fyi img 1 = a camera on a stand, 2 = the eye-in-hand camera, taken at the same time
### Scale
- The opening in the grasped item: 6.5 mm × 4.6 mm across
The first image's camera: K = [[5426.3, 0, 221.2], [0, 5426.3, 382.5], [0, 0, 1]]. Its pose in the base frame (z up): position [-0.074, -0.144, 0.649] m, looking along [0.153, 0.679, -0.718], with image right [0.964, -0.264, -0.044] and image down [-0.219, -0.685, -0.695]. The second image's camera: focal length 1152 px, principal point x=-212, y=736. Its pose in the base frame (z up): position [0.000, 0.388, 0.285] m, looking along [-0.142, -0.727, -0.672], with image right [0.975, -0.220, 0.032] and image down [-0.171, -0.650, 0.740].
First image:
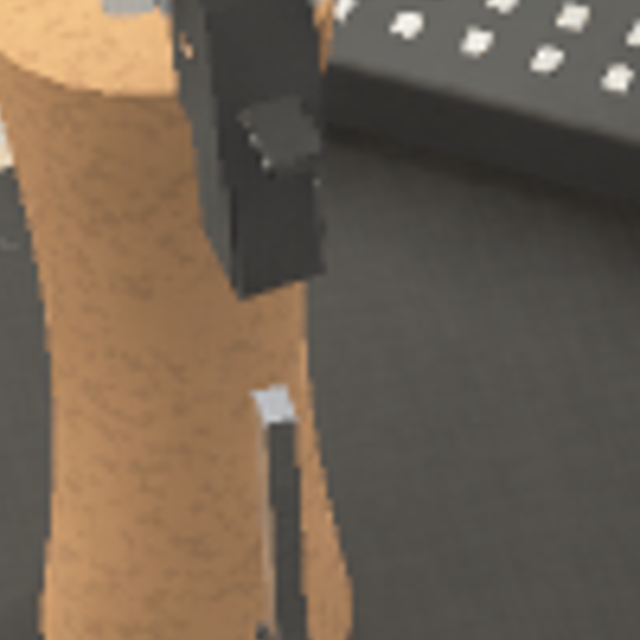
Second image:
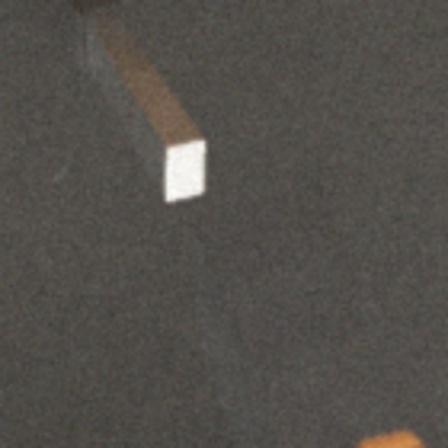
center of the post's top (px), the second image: x=185, y=171
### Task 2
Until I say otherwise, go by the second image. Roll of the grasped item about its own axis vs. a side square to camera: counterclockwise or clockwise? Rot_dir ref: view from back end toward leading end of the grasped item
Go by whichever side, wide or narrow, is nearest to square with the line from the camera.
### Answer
clockwise
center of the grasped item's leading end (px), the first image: x=263, y=249
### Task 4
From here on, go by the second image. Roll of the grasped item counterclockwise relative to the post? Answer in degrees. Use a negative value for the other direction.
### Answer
5
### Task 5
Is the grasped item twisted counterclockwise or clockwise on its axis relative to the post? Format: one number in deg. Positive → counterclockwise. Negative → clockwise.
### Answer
5
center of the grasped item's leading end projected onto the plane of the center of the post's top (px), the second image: x=185, y=156
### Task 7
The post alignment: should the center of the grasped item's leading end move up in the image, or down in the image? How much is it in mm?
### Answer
down, 2 mm
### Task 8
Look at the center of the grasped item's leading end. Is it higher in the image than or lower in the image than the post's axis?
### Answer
higher
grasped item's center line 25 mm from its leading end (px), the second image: x=328, y=427
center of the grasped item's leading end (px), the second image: x=256, y=264
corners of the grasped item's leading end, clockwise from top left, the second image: x=192, y=217, x=323, y=181, x=315, y=307, x=195, y=337
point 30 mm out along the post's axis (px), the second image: x=265, y=297
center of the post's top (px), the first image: x=274, y=404
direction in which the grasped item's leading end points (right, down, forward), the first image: [0.06, 0.62, 0.79]
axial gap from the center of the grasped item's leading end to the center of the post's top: 26 mm
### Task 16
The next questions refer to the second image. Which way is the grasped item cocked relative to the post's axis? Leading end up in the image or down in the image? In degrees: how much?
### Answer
up, 6 deg
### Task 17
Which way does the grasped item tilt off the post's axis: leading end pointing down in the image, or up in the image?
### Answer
up
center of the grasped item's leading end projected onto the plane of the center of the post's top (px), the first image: x=271, y=396
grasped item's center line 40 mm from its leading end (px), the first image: x=243, y=35
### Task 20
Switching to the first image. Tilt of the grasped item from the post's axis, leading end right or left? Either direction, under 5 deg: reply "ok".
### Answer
ok
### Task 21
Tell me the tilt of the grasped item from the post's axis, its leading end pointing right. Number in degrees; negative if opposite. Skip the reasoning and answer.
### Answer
1
